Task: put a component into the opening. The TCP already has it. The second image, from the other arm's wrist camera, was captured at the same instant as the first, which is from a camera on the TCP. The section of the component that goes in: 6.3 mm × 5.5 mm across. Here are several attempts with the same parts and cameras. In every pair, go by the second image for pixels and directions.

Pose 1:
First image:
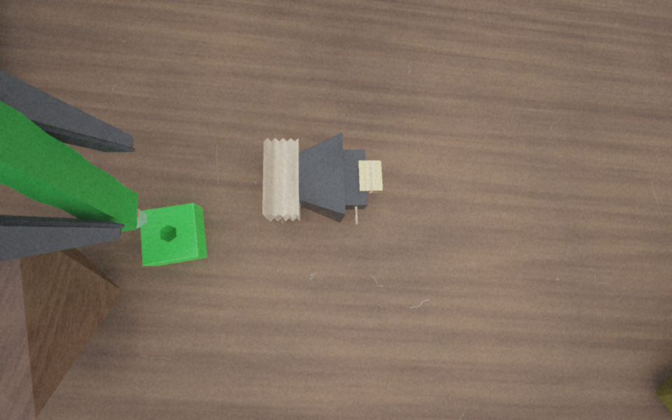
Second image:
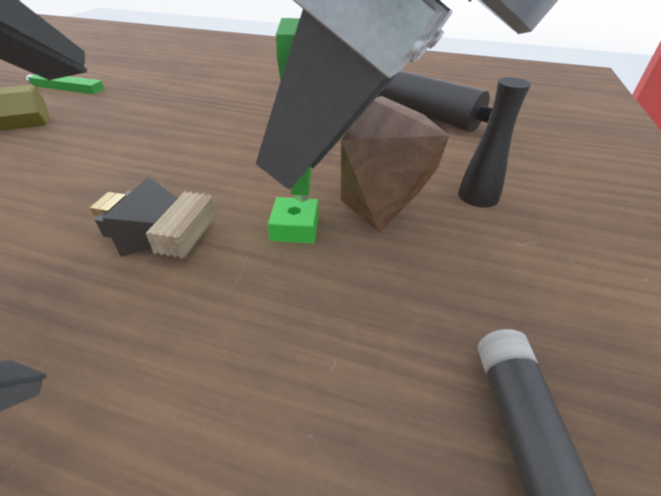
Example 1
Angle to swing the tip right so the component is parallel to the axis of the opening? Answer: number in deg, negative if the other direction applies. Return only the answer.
-1
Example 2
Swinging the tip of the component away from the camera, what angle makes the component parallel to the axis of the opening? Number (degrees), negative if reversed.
-10
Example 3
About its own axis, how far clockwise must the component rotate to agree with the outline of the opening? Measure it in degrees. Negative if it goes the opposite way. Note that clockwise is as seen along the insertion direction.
1
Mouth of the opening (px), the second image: (294, 210)
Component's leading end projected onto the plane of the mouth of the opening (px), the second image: (303, 217)
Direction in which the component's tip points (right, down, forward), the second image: [-0.01, 0.62, 0.78]

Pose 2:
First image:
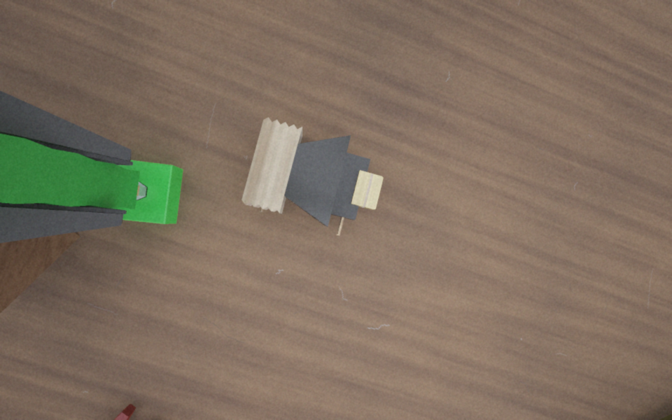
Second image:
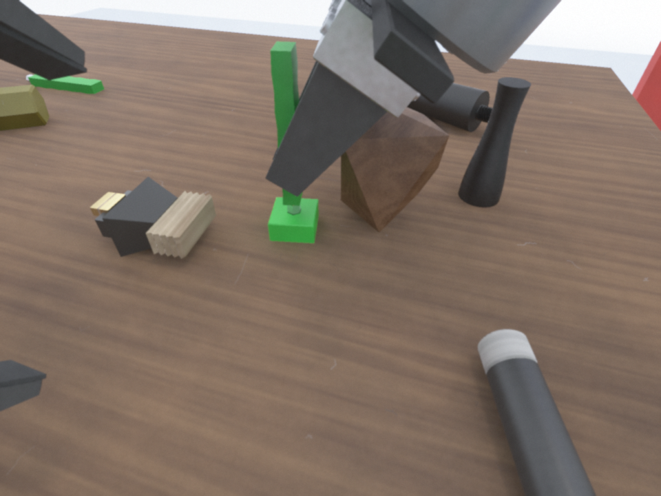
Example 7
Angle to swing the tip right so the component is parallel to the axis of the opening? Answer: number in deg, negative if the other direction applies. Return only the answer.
0
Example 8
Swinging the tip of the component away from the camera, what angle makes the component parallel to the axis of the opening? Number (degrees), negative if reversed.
0
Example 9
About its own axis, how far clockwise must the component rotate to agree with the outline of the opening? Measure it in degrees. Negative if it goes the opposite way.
0
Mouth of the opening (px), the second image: (294, 210)
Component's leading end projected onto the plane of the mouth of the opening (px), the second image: (294, 210)
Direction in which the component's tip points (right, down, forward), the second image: [-0.01, 0.75, 0.66]

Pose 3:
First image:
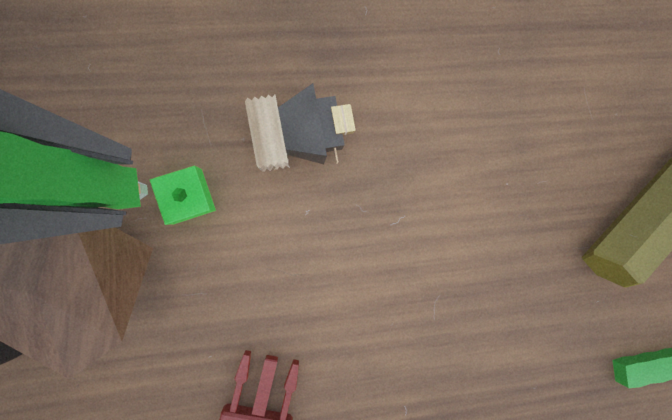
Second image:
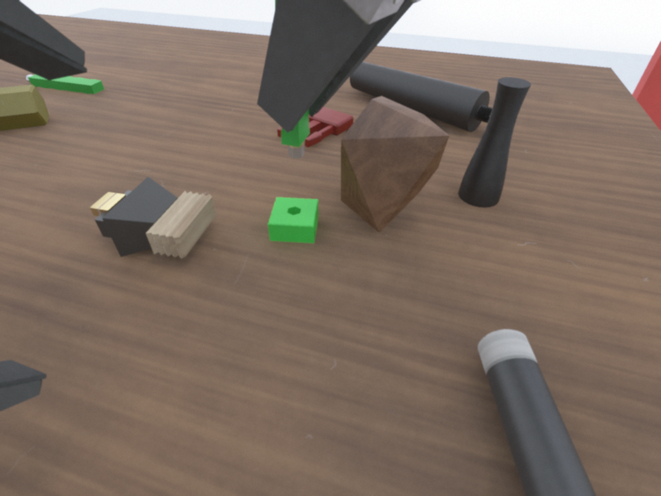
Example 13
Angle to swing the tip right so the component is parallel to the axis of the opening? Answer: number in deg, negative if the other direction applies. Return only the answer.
1
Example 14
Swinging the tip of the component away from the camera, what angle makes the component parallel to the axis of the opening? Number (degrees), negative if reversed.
-1
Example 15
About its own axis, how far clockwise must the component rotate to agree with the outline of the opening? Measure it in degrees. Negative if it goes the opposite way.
-12
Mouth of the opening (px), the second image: (294, 210)
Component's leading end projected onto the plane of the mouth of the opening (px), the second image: (299, 211)
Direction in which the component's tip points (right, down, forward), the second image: [-0.04, 0.74, 0.67]

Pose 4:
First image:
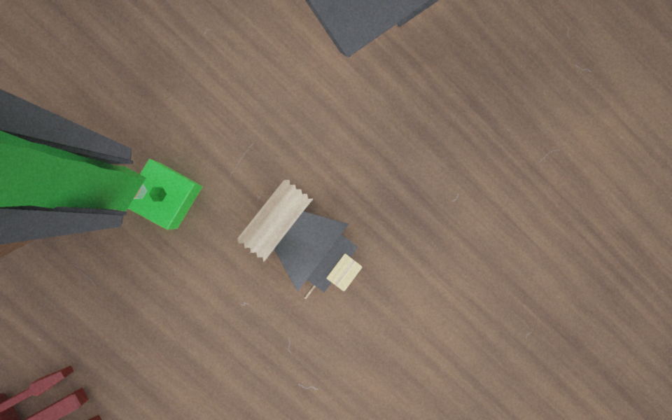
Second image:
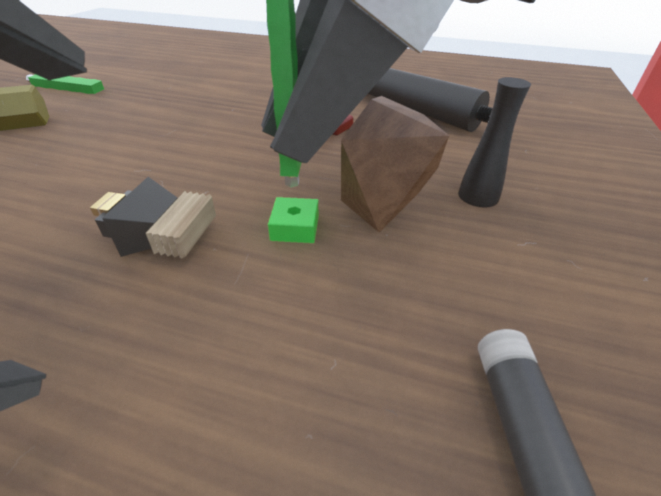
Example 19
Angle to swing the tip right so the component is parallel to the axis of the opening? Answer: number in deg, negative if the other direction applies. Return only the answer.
0
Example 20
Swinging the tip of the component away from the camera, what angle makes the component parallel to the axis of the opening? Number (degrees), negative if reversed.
0
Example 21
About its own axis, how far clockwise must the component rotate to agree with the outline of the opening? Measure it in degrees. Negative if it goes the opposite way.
0
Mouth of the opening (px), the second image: (294, 210)
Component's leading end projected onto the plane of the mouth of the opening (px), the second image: (294, 210)
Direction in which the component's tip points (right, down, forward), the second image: [-0.01, 0.75, 0.66]
